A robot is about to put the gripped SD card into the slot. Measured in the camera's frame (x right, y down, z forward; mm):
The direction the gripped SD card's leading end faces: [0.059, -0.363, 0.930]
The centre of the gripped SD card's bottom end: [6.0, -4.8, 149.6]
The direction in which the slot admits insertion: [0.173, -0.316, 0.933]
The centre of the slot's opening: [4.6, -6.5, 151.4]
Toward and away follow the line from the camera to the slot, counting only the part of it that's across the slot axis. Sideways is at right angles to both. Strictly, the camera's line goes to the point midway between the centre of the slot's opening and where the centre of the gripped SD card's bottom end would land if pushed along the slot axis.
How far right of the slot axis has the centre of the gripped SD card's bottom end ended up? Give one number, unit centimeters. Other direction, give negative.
0.20
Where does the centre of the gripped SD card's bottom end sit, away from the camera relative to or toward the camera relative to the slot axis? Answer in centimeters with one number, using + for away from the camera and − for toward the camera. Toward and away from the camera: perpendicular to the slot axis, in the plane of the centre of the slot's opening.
0.02
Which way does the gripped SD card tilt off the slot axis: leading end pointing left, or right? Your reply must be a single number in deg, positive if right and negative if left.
-7
